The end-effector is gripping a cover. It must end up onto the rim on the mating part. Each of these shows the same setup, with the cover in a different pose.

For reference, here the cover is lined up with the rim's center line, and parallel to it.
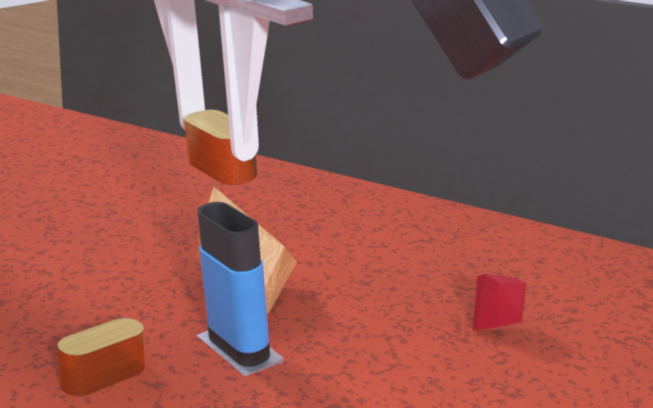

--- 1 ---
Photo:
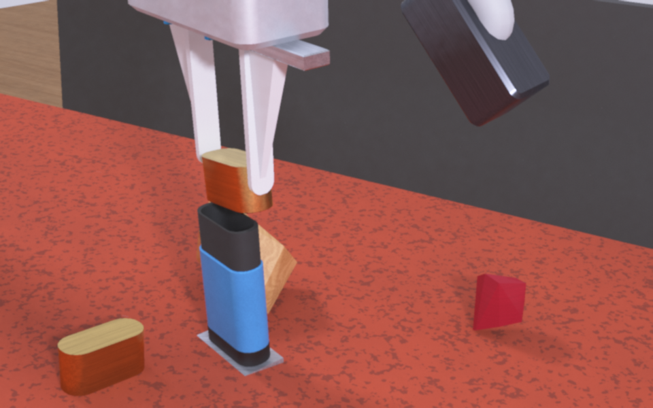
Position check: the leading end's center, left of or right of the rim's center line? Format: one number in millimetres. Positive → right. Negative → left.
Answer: +6.3

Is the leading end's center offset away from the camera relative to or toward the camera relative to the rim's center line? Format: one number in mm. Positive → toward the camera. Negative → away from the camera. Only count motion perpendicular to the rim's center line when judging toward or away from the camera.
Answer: -4.4

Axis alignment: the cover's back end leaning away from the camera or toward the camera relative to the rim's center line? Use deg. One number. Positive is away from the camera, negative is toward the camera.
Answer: +9

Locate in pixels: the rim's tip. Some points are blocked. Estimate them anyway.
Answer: (227, 217)

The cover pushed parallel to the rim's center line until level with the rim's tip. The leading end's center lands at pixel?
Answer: (240, 211)

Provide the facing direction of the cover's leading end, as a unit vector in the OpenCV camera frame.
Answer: [0.08, 0.95, 0.30]

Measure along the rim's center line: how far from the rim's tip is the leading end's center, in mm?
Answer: 5.0 mm

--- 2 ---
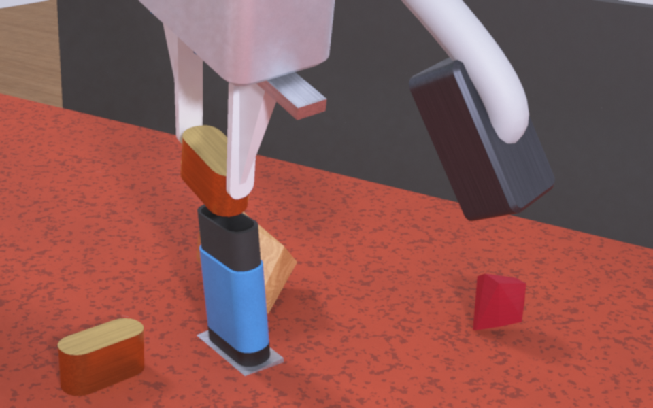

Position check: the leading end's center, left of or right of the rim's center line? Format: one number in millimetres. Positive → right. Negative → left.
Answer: -5.0

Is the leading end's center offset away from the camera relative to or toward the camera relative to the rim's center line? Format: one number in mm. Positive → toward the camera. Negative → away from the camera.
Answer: +5.8

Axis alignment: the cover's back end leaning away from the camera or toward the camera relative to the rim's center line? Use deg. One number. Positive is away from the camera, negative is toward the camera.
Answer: -12

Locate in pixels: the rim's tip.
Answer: (227, 217)

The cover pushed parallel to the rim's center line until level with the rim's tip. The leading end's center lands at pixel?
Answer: (216, 223)

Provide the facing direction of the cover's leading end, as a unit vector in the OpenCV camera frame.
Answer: [-0.14, 0.79, 0.60]

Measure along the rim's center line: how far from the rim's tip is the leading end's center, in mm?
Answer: 17.1 mm

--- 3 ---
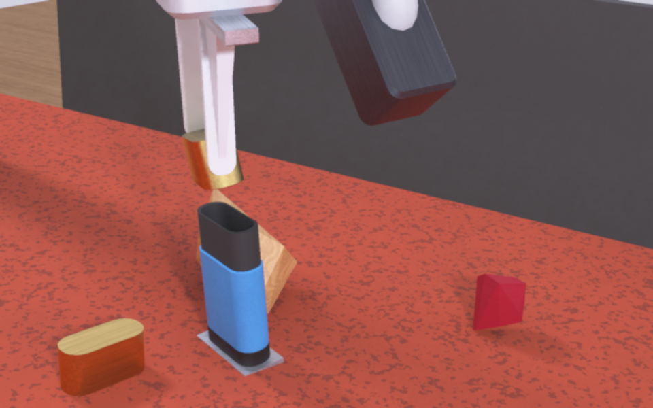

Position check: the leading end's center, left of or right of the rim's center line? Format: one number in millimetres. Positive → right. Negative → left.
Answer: -2.6

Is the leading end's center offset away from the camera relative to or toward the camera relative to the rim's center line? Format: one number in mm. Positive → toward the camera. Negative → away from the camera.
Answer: +4.1

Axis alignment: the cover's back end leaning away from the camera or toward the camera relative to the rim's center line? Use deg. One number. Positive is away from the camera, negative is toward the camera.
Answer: +13

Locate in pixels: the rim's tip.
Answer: (227, 217)

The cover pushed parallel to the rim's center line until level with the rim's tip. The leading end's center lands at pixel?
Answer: (221, 221)

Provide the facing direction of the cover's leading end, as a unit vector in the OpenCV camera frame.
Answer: [0.21, 0.95, 0.24]

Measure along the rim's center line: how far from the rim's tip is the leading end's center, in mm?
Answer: 20.8 mm

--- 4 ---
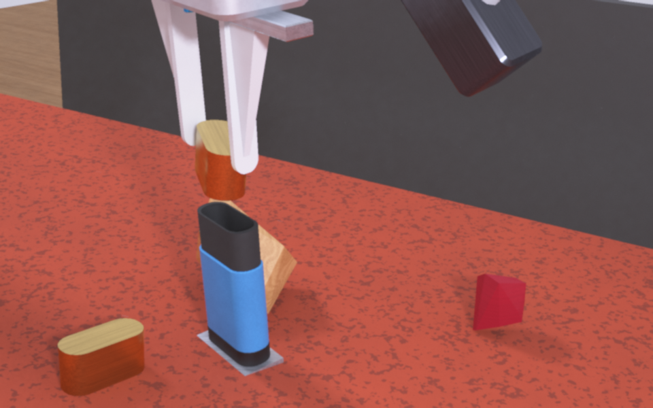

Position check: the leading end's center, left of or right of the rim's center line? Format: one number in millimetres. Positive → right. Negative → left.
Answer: -2.1

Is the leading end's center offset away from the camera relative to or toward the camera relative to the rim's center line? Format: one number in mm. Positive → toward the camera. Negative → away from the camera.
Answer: +1.2

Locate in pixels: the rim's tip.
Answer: (227, 217)

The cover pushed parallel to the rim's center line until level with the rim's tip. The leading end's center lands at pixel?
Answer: (222, 218)

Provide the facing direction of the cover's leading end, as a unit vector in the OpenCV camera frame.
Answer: [-0.10, 0.89, 0.44]

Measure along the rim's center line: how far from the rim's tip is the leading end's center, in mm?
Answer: 19.1 mm
